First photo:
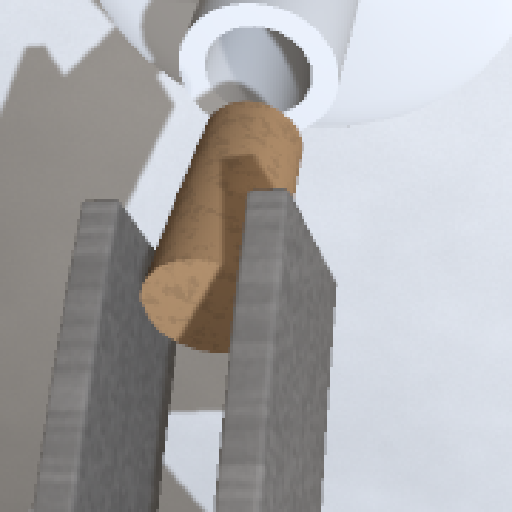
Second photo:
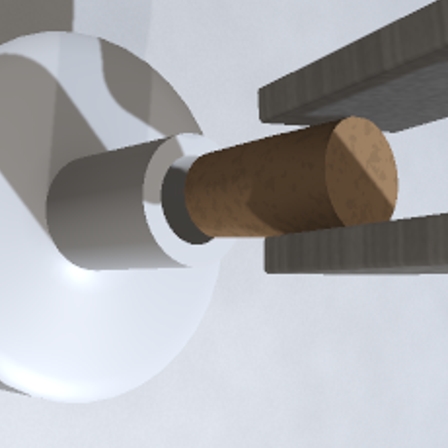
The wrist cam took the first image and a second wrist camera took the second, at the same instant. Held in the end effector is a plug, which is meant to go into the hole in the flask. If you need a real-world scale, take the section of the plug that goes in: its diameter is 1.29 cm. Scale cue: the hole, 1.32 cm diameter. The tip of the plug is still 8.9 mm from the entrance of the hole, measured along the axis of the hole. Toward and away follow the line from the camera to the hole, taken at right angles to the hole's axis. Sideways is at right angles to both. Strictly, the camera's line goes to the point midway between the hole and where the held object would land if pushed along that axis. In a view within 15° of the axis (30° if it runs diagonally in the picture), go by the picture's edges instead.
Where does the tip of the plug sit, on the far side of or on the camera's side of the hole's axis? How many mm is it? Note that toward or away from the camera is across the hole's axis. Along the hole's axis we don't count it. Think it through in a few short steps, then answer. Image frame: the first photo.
The first photo: tip at (253, 141), hole at (258, 71)
The second photo: tip at (216, 195), hole at (195, 199)
Let g be the gap along the axis, d the offset away from the first photo's camera, and s the offset to the right in the first photo
s ≈ 1.9 mm
In the first photo it looks 7.9 mm out along the axis: 0.62 g + 0.79 d - 0.01 s = 7.9
In the second photo it looks 3.1 mm out along the axis: 0.65 g - 0.62 d - 0.44 s = 3.1
Solving: g = 8.9 mm, d = 3.0 mm
=> far side, 3.0 mm
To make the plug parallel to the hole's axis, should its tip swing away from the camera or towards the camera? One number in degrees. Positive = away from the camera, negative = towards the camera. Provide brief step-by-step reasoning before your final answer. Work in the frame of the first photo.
If it were straight, the plug would be seen about 41° from end-on
It's seen about 41° from end-on
Its rear end leans 41 - 41 = 0°
=> 0
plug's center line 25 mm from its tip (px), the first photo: (209, 296)
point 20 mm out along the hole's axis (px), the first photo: (224, 181)
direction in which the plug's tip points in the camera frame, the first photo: [0.01, -0.68, 0.73]
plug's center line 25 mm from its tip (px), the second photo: (353, 177)
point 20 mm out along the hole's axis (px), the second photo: (291, 187)
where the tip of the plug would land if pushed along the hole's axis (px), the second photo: (177, 200)
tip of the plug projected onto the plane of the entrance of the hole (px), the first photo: (266, 95)
